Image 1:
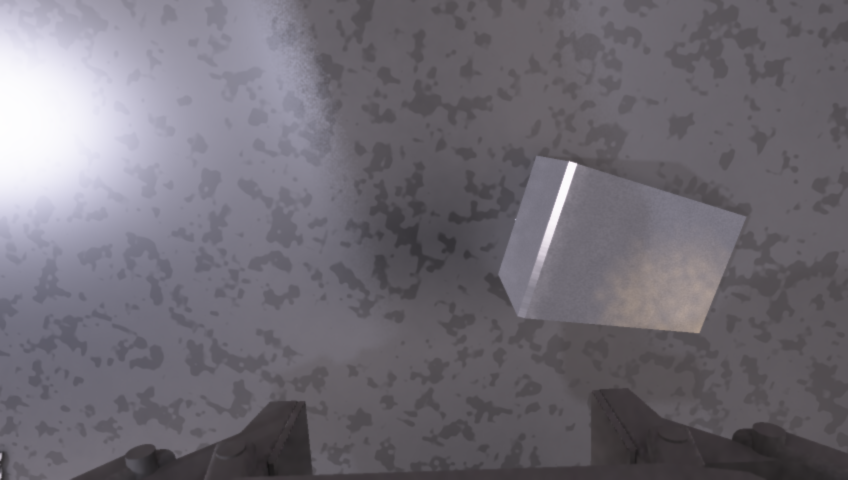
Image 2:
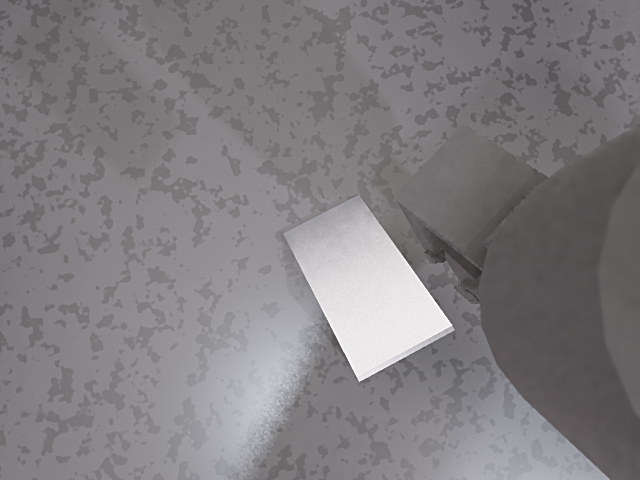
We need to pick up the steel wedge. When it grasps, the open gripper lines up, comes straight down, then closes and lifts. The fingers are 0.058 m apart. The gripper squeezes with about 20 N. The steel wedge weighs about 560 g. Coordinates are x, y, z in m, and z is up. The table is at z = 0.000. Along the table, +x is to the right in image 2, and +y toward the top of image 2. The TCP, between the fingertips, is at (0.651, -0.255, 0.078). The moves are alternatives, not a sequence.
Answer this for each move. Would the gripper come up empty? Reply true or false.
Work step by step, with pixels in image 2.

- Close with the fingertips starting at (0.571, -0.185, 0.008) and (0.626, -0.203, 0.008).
Open fingertips: (313, 183) and (429, 218)
Their height above the table: 0.008 m
Way in: clear.
The fingers overlap it by 0.007 m from their tips.
They meet a corner or a slope.
That's too steep for friction to hold.
Answer: true

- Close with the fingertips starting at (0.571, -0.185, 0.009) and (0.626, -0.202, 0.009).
Open fingertips: (312, 182) and (429, 217)
Their height above the table: 0.009 m
Way in: clear.
The fingers overlap it by 0.005 m from their tips.
They meet a corner or a slope.
That's too steep for friction to hold.
Answer: true
